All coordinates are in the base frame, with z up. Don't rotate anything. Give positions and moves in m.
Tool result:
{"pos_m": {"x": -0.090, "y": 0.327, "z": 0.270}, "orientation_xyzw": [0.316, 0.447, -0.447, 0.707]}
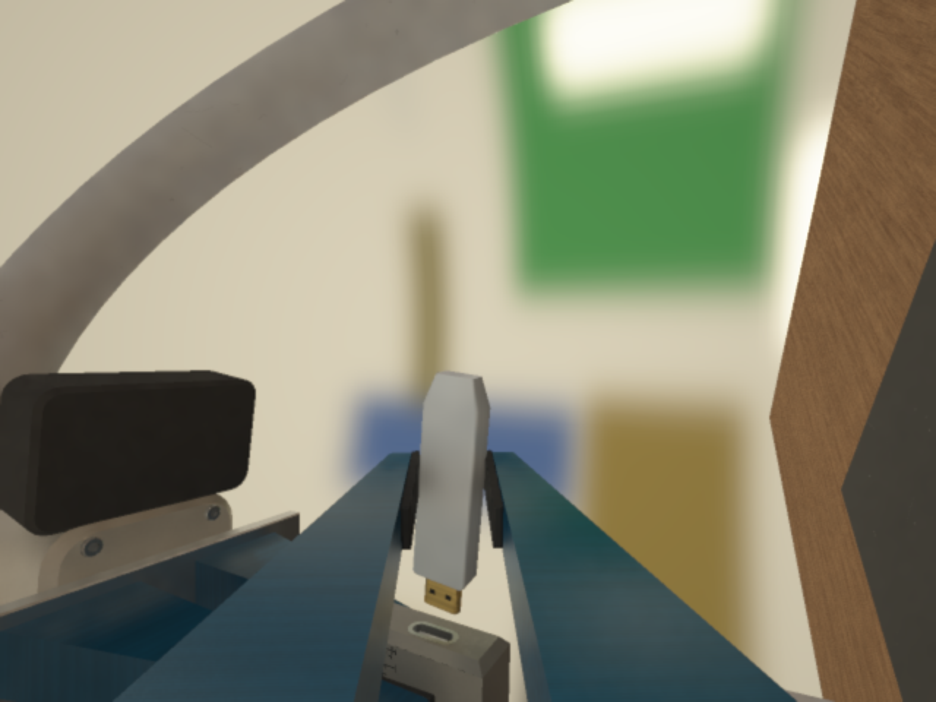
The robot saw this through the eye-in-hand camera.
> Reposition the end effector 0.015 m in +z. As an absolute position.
{"x": -0.090, "y": 0.327, "z": 0.285}
